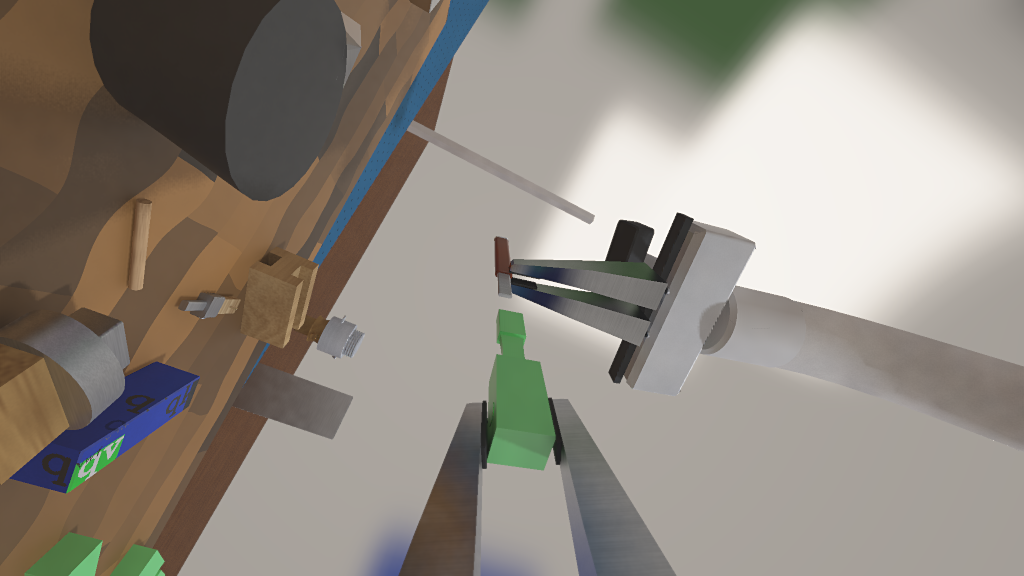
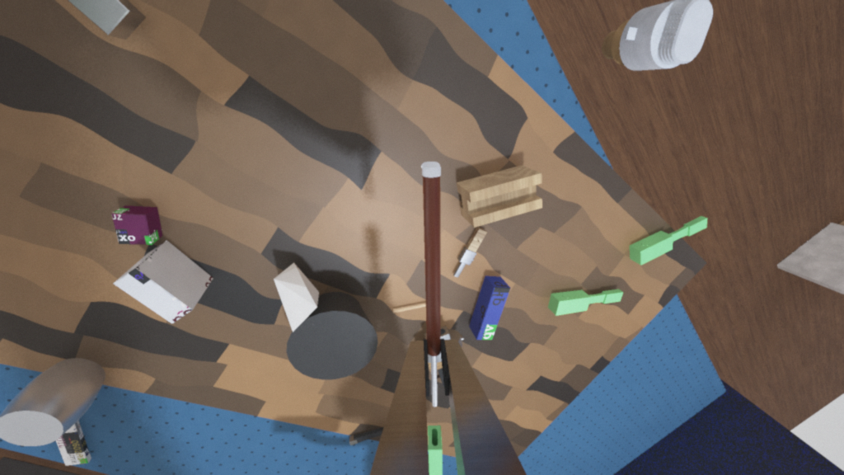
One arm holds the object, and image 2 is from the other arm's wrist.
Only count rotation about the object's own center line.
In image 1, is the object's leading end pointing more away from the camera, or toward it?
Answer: away
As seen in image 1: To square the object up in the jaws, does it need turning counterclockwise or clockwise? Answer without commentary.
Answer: counterclockwise
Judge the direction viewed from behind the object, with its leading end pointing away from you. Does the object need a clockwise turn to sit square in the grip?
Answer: no
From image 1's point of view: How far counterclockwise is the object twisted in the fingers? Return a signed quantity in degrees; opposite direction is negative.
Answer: -15
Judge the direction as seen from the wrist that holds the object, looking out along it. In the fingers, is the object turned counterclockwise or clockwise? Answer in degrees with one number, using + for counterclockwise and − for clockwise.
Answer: -15
